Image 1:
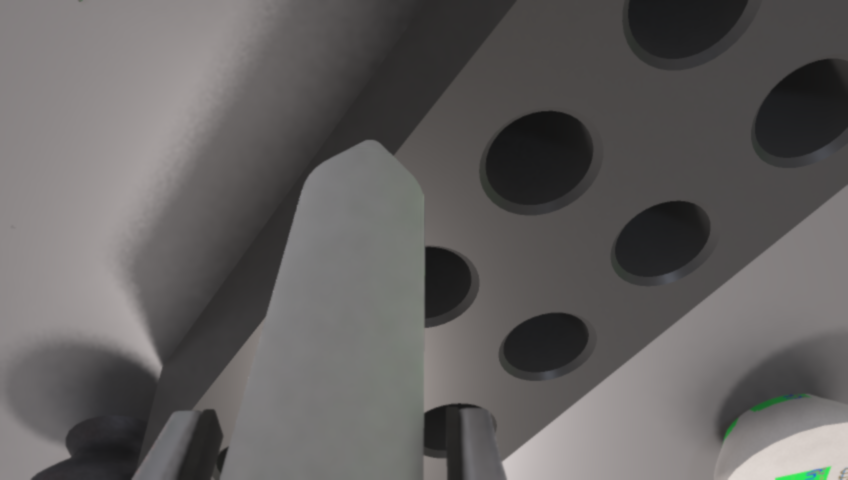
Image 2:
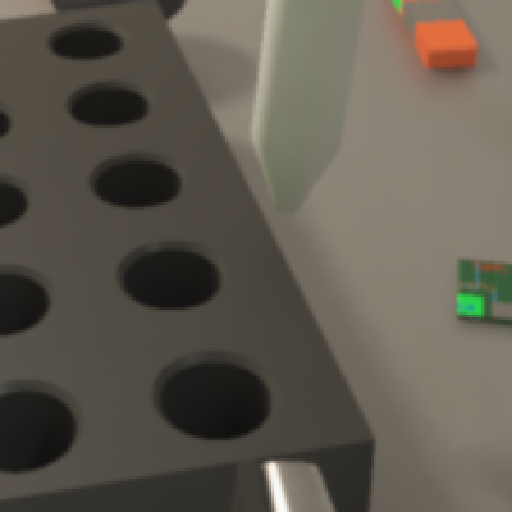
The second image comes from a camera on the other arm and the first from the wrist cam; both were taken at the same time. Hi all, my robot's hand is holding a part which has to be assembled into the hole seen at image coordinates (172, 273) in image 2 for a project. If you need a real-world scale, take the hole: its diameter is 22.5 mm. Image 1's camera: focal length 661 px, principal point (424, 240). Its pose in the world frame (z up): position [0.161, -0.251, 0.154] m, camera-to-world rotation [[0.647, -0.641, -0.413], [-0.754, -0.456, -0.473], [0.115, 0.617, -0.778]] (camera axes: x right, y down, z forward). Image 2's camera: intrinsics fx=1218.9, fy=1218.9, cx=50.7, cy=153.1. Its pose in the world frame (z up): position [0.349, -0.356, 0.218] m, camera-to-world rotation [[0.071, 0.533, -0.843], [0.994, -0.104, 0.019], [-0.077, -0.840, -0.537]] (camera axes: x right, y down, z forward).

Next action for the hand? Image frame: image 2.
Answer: Tilt the part's rear end 5.6° left and 4.4° toward the camera, pivoting on its leading end. Move the part 27 mm left and 23 mm toward the camera. Then guide it straight in.
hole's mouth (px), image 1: (541, 164)
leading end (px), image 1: (370, 152)
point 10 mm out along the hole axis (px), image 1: (554, 192)
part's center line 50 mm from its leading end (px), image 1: (343, 342)
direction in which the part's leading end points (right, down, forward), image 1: [0.01, -0.60, 0.80]
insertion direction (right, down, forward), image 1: [-0.11, -0.62, 0.78]
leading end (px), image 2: (286, 208)
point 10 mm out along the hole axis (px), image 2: (170, 238)
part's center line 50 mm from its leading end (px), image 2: (314, 14)
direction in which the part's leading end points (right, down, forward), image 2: [-0.03, 0.87, 0.48]
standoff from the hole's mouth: 2 mm
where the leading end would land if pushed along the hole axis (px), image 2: (286, 216)
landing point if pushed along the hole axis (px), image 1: (370, 145)
